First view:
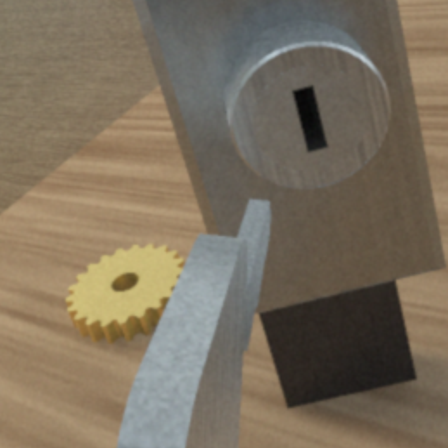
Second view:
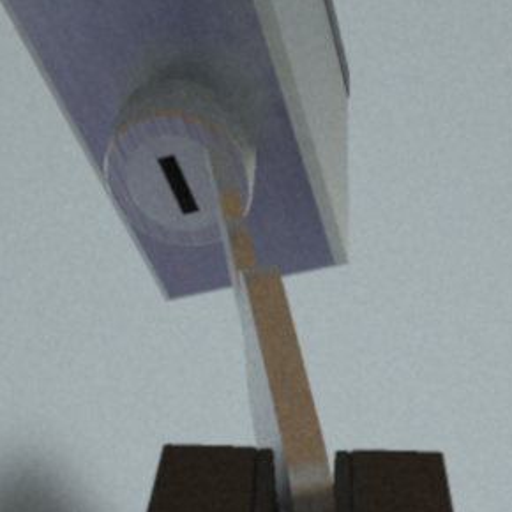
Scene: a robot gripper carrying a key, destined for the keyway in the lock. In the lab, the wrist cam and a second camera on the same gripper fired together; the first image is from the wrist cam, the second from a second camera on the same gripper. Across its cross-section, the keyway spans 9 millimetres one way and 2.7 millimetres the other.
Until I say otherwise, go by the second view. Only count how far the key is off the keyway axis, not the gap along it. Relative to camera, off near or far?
Near
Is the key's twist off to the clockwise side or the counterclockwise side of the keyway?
clockwise
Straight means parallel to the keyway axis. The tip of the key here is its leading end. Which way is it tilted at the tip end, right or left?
left
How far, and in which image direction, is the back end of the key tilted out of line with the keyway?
15° to the right
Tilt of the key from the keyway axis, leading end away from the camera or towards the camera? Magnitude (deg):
4° towards
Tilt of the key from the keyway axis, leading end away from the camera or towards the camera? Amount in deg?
4° towards
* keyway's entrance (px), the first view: [310, 119]
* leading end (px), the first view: [260, 224]
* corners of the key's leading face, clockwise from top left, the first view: [251, 213], [270, 215], [269, 234], [250, 232]
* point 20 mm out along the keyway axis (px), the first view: [346, 200]
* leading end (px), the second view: [215, 153]
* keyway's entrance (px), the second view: [178, 185]
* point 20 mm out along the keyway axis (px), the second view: [159, 277]
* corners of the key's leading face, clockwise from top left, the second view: [205, 145], [224, 143], [225, 161], [207, 163]
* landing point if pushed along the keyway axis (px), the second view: [221, 117]
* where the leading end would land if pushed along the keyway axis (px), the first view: [252, 189]
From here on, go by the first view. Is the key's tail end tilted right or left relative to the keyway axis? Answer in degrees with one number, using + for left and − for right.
10
